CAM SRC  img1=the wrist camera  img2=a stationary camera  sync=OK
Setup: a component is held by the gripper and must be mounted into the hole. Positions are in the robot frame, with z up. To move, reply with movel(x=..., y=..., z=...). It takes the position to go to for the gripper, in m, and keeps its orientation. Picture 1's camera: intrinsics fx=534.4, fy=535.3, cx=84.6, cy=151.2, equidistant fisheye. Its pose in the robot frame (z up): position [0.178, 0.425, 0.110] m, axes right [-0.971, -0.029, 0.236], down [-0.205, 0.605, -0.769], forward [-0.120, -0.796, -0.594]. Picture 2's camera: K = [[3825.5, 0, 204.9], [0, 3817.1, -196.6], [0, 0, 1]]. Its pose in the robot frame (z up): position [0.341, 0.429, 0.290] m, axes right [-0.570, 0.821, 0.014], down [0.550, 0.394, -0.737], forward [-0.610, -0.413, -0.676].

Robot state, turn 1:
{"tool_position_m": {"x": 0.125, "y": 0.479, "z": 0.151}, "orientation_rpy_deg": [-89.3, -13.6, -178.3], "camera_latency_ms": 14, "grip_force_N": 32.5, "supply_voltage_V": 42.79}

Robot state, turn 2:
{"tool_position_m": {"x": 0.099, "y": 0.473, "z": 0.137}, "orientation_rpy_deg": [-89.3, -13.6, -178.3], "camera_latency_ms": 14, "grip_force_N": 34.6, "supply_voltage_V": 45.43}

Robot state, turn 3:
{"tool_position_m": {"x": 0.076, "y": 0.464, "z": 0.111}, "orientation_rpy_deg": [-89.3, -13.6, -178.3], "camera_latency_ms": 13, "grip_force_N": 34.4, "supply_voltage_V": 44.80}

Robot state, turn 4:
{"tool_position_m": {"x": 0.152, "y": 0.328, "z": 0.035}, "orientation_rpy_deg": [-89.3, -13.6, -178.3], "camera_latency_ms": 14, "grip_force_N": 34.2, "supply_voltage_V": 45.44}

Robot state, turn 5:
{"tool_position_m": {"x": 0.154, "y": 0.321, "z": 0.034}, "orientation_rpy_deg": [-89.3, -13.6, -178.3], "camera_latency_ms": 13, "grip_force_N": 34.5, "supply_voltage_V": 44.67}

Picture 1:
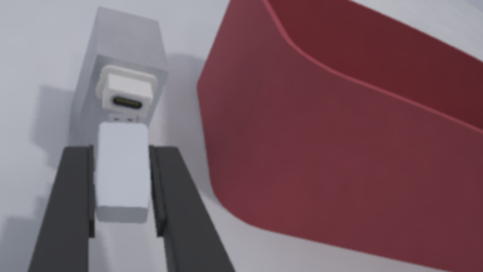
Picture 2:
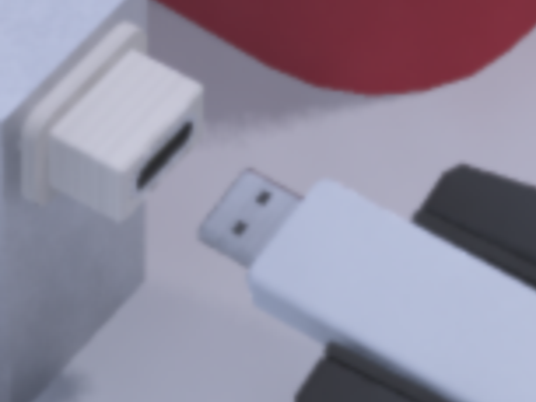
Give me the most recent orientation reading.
[-89.3, -13.6, -178.3]
